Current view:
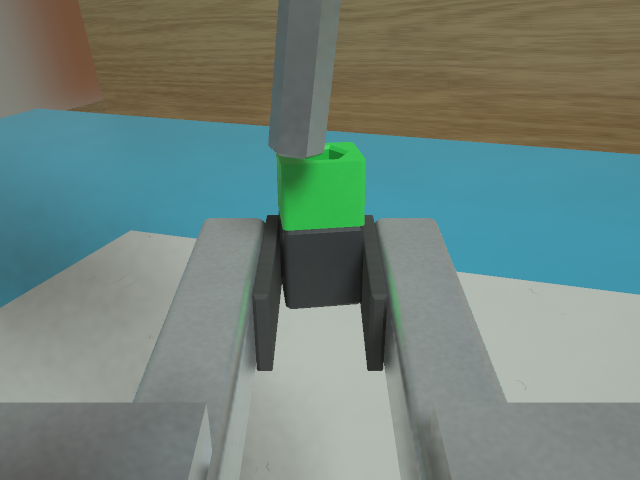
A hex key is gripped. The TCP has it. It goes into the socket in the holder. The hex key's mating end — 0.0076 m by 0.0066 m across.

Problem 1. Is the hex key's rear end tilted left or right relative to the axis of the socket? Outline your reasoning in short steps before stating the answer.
Leading end at x=295, y=152
10 mm back along its center line: x=302, y=76
If it were straight, that would be at x=293, y=75
The difference has a component of 9.1 px right
At about 7.83 px/mm, that's 9.1 / 7.83 = 1.2 mm
Its rear end leans asin(1.2 / 10) = 7° that way, so its leading end points left
Final answer: Right
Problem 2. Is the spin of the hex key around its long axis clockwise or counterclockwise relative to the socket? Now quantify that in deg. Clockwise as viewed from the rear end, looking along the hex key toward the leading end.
Clockwise, 15°
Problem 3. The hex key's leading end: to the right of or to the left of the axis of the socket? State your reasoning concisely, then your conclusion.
Leading end at x=295, y=152, socket at x=318, y=152
Gap along the axis ≈ 2.7 mm
Pushed straight in, it lands at x=296, y=171
Its miss has a component of 23.0 px left
Scale that way ≈ 6.95 px/mm
Offset = 23.0 / 6.95 = 3.3 mm
Final answer: Left
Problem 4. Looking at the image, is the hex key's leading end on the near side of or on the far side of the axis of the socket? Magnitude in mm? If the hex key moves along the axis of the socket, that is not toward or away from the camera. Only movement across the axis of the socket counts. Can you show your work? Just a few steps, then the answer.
Leading end at x=295, y=152, socket at x=318, y=152
Gap along the axis ≈ 2.7 mm
Pushed straight in, it lands at x=296, y=171
Its miss has a component of 18.6 px to the near side
Scale that way ≈ 1.94 px/mm
Offset = 18.6 / 1.94 = 9.6 mm
Final answer: Near side, 9.6 mm
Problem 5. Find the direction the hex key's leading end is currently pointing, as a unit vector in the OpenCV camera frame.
[-0.11, 0.91, 0.40]
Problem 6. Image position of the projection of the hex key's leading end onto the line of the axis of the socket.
x=318, y=134
